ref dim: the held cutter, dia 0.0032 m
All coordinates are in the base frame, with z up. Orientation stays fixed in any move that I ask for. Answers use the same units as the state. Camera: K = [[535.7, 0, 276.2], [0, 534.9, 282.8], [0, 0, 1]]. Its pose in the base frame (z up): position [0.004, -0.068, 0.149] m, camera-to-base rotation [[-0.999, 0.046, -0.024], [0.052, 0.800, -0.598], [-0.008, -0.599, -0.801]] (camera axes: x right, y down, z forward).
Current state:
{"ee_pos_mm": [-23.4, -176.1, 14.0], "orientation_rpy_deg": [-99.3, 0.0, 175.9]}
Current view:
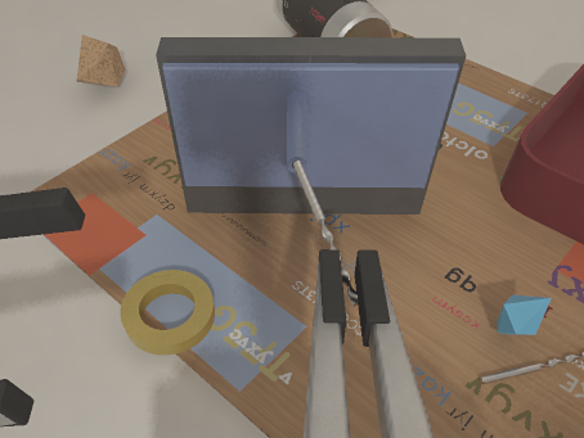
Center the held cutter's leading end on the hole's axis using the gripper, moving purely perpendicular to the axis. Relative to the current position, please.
[-0.2, 0.0, -2.8]
